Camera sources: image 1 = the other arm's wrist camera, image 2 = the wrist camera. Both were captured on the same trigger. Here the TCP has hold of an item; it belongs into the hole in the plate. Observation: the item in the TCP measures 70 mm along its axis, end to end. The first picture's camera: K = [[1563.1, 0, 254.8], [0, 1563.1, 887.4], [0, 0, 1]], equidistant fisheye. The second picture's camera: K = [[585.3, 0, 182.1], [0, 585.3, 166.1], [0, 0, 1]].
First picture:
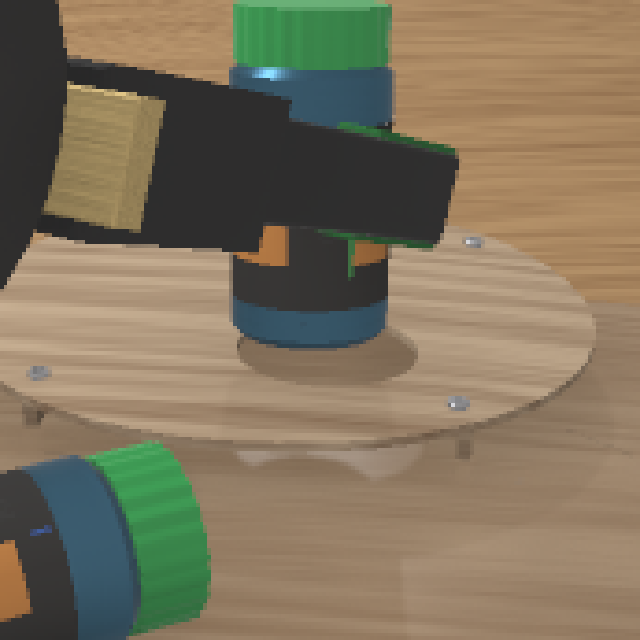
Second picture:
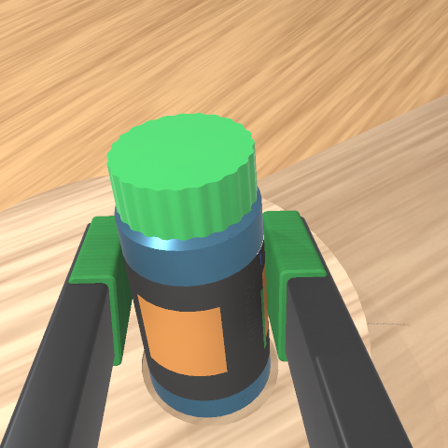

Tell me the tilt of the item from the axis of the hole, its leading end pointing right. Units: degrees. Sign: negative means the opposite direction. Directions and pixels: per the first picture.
1
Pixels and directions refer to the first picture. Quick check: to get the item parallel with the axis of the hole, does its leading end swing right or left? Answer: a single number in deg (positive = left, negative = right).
1
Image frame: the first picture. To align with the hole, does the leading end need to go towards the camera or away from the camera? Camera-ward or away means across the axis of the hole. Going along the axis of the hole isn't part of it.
away
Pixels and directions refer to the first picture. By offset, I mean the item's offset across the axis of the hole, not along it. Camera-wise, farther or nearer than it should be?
Nearer
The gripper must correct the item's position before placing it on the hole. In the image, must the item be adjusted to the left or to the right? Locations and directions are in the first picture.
To the right
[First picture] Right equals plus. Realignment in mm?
3.9 mm
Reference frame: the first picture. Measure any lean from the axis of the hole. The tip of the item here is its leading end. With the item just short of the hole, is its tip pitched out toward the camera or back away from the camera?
Out toward the camera
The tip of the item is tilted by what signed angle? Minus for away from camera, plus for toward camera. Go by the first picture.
+7°
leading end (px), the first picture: (309, 329)
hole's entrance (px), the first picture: (327, 348)
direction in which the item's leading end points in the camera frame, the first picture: [0.00, 0.80, 0.60]
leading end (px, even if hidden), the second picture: (210, 368)
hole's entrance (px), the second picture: (209, 360)
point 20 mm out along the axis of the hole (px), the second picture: (208, 316)
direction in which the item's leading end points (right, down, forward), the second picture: [0.12, 0.84, 0.53]
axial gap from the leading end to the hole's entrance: 6.8 mm
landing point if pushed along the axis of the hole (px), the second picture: (210, 382)
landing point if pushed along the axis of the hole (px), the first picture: (308, 358)
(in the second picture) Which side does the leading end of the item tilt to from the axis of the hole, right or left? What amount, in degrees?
right, 5°
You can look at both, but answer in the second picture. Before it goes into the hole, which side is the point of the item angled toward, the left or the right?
It's angled toward the right.
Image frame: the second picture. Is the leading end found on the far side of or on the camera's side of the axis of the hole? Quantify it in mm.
camera's side, 7.0 mm
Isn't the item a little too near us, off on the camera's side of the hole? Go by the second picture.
Yes
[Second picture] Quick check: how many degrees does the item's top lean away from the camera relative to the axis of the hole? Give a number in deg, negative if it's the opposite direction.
5
